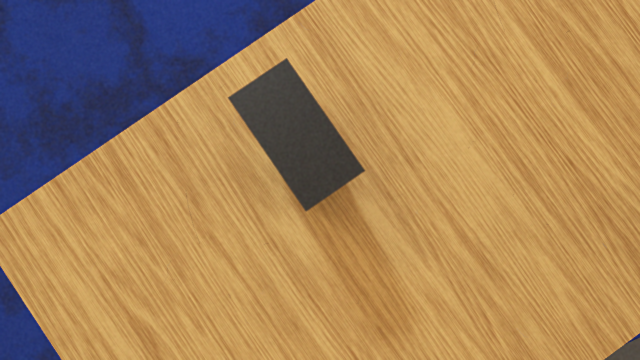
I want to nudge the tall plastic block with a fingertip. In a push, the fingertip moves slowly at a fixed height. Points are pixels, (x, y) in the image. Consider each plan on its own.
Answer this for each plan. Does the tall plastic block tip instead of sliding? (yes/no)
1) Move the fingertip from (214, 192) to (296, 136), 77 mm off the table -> yes
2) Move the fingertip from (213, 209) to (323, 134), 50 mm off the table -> yes
